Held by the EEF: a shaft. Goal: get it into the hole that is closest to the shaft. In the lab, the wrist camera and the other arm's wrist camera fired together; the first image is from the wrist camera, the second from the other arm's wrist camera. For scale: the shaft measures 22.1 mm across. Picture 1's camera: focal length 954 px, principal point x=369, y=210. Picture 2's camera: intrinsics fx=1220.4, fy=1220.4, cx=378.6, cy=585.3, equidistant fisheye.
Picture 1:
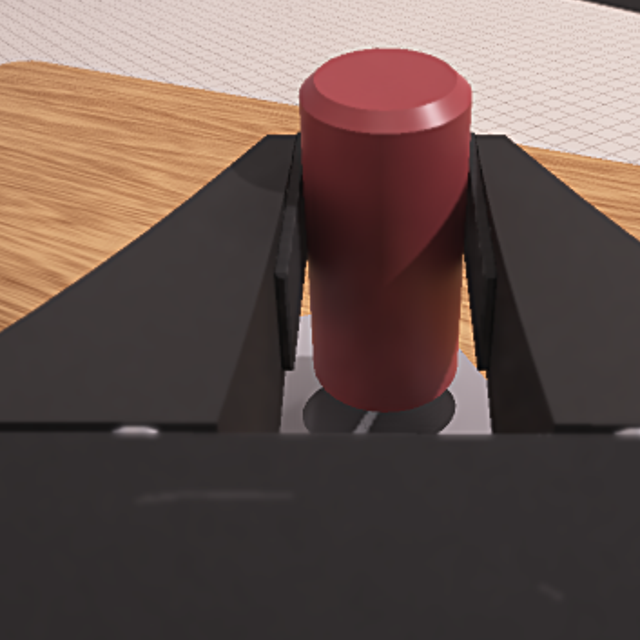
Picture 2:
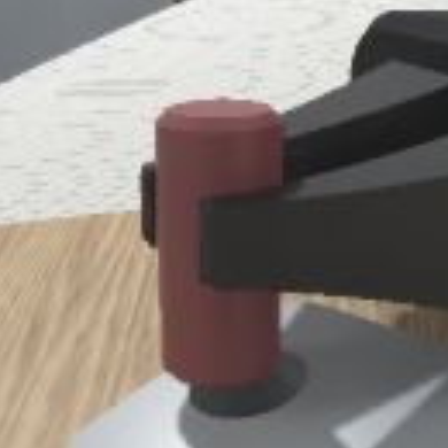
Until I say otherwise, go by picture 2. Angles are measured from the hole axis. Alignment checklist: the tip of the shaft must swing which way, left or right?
right
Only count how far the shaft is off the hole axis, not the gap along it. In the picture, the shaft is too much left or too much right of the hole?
Too much left
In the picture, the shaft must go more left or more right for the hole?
More right
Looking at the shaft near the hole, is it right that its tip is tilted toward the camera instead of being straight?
Yes
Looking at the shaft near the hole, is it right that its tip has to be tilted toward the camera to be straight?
No
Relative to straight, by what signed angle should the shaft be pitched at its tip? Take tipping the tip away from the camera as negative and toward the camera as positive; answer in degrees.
-8°
